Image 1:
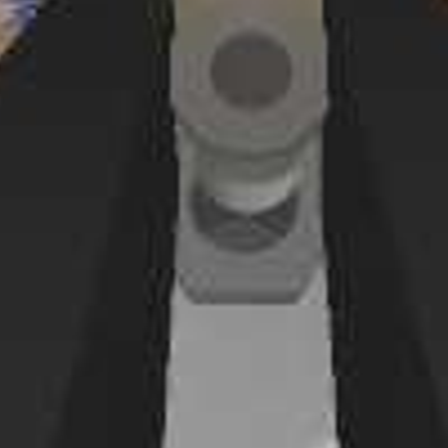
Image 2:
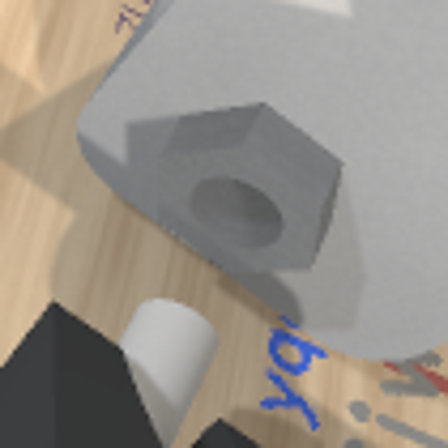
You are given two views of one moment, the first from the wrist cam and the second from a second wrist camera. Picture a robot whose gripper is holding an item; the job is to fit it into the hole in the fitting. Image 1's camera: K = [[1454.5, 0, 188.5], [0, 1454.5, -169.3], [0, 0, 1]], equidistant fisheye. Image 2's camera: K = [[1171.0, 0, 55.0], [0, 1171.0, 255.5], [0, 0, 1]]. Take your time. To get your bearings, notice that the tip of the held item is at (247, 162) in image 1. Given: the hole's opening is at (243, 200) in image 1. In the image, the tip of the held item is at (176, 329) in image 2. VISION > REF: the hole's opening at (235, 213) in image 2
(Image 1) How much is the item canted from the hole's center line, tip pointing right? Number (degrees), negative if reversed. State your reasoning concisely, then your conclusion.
Tip at (247, 162)
20 mm back along its center line: (251, 73)
If it were straight, that would be at (250, 73)
The difference has a component of 0.1 px right
At about 16.76 px/mm, that's 0.1 / 16.76 = 0.0 mm
Its tail end leans asin(0.0 / 20) = 0° that way
Answer: 0
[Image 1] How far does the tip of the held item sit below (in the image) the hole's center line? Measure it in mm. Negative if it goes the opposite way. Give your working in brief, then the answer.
Tip at (247, 162), hole at (243, 200)
Gap along the axis ≈ 14.6 mm
Pushed straight in, it lands at (246, 209)
Its miss has a component of 8.5 px down in the image
Scale that way ≈ 11.72 px/mm
Offset = 8.5 / 11.72 = 0.7 mm
Answer: 0.7
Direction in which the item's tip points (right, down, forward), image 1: [0.03, 0.48, 0.88]
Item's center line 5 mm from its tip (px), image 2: (153, 375)
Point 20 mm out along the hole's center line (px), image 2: (149, 382)
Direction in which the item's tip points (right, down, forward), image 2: [0.44, -0.71, 0.55]
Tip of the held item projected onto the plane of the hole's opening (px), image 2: (238, 209)
